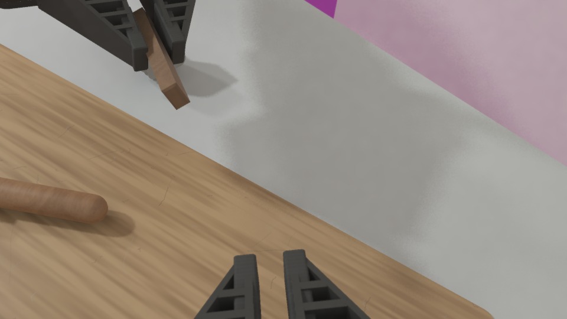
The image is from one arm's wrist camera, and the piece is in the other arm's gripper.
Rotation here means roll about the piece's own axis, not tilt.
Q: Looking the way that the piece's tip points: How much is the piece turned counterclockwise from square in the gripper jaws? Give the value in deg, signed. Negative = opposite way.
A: -27
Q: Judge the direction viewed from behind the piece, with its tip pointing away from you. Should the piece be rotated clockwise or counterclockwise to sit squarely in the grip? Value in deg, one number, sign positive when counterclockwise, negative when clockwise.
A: 27
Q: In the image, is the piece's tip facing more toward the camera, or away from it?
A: Toward
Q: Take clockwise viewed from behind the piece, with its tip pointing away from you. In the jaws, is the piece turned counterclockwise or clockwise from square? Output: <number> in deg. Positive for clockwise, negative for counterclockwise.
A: 27
